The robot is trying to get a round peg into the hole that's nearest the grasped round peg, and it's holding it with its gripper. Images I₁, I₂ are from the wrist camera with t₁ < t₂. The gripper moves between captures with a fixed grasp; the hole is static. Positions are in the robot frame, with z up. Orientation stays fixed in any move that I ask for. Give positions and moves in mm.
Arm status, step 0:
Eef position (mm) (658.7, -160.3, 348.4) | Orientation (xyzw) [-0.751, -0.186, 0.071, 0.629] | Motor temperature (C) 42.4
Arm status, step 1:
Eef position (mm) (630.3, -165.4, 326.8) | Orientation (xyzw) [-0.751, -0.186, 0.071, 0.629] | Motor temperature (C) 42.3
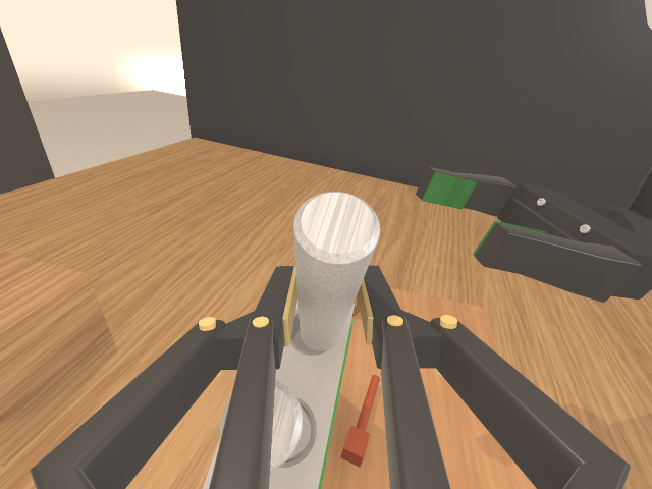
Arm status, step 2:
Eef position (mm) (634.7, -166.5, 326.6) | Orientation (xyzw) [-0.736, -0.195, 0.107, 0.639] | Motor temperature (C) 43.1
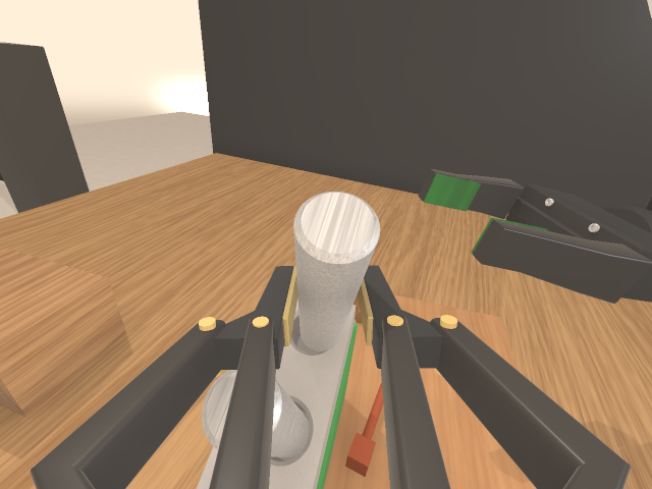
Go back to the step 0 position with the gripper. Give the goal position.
(658.7, -160.3, 348.4)
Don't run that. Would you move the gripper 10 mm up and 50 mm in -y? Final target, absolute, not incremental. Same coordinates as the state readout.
(634.7, -216.5, 336.6)
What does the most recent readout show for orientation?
[-0.736, -0.195, 0.107, 0.639]
